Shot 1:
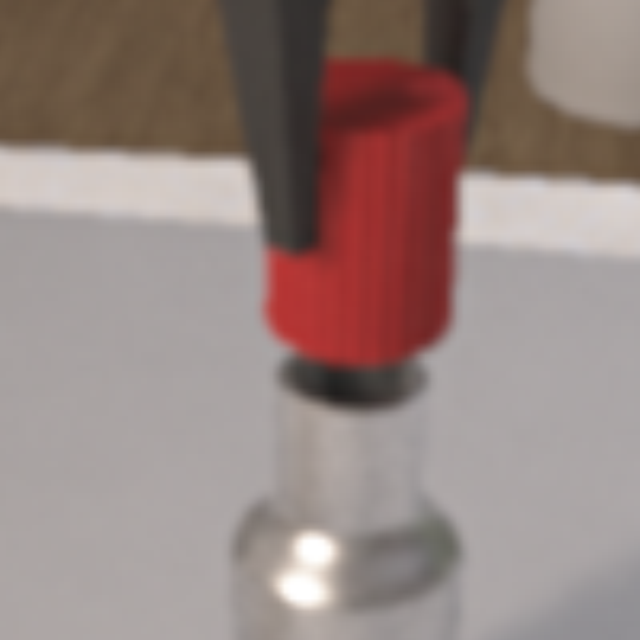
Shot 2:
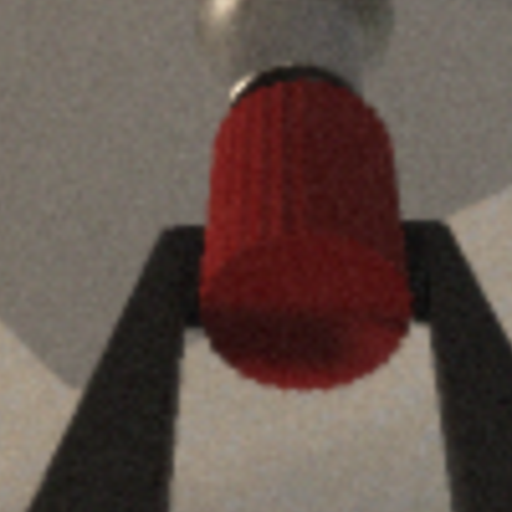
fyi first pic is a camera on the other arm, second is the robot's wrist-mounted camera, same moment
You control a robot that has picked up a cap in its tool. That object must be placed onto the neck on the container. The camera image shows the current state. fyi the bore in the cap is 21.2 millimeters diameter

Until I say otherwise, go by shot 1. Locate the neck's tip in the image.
(352, 373)
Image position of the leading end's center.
(358, 317)
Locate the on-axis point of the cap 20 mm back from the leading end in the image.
(363, 179)
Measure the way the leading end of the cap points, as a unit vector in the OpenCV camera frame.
[-0.08, 0.85, 0.52]
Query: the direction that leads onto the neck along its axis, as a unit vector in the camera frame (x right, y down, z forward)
[-0.08, 0.85, 0.52]
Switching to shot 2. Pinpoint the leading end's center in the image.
(302, 155)
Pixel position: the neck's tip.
(295, 122)
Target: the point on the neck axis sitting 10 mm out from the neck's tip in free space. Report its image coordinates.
(295, 163)
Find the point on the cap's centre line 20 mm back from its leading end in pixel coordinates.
(304, 249)
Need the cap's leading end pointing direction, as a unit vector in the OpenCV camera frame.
[0.00, -0.52, 0.86]
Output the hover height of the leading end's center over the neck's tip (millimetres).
8.0
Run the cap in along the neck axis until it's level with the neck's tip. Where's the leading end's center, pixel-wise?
(302, 123)
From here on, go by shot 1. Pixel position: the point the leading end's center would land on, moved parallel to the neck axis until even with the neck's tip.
(357, 370)
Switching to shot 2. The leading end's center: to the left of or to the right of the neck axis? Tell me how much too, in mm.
1.0 mm right
